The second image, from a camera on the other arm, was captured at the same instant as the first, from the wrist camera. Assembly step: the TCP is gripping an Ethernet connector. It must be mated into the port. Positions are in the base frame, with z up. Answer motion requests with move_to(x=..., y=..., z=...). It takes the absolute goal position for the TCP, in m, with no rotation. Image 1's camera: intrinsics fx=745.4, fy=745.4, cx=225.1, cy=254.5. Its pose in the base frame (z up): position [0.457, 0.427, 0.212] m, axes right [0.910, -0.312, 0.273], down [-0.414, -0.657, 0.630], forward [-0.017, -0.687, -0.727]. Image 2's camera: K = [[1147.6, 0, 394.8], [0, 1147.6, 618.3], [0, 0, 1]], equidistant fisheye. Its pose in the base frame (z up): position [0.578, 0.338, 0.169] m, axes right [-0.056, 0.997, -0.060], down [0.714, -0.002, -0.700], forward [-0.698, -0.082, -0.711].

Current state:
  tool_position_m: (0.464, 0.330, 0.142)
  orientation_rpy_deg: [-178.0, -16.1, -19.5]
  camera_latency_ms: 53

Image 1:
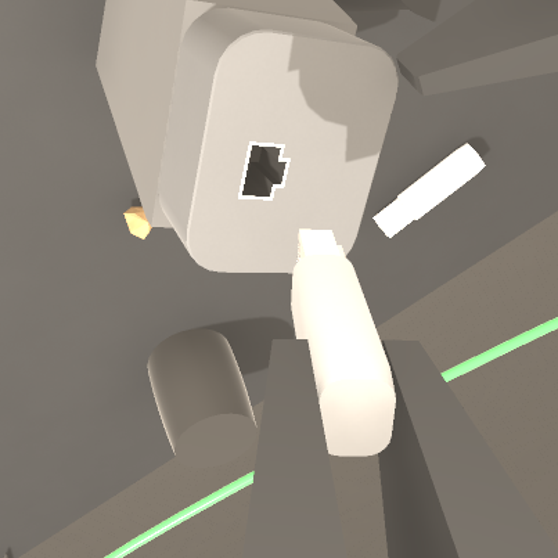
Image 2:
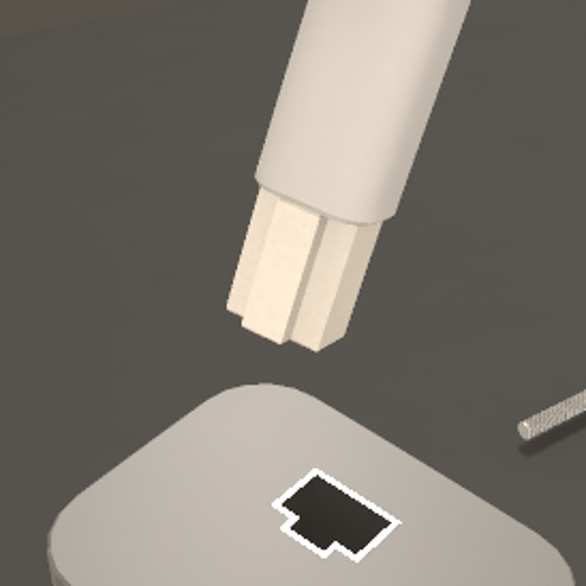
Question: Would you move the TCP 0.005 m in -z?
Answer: move_to(x=0.464, y=0.330, z=0.137)
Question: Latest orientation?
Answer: [-178.0, -16.1, -19.5]
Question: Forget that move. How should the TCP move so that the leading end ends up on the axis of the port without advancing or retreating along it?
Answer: move_to(x=0.466, y=0.338, z=0.140)
